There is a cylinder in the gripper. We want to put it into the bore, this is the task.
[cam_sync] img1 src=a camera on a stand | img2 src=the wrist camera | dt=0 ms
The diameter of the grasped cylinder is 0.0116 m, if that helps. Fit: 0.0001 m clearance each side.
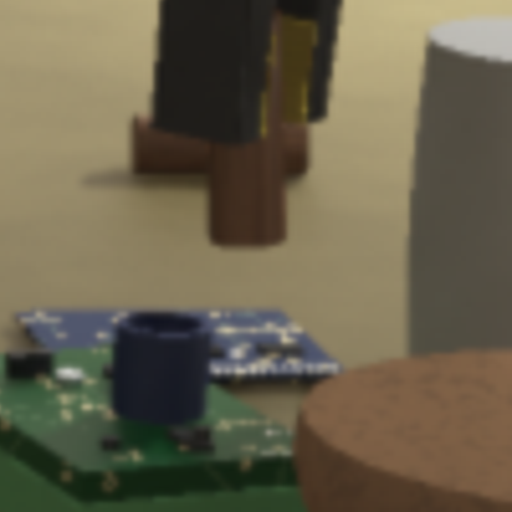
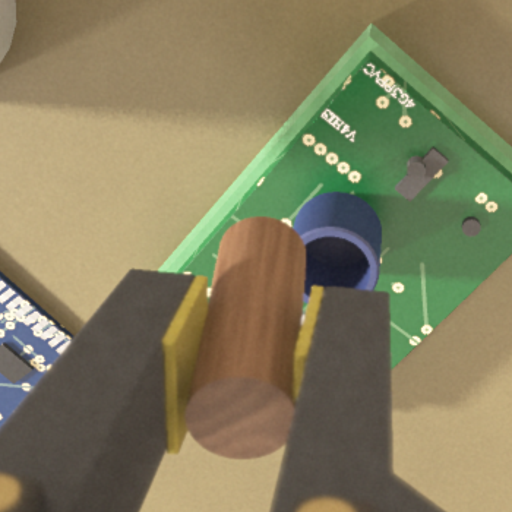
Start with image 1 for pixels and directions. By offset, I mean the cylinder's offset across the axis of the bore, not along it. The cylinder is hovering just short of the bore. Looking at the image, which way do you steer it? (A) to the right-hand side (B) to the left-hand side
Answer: B
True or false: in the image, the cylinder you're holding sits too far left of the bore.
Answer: False
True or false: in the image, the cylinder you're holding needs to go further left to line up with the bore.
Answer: True
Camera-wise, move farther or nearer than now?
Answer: Nearer
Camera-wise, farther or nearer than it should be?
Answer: Farther
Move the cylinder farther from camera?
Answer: No
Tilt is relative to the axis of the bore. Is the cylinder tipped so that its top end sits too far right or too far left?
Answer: left
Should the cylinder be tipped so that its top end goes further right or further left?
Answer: right
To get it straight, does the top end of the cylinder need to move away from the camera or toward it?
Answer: Away
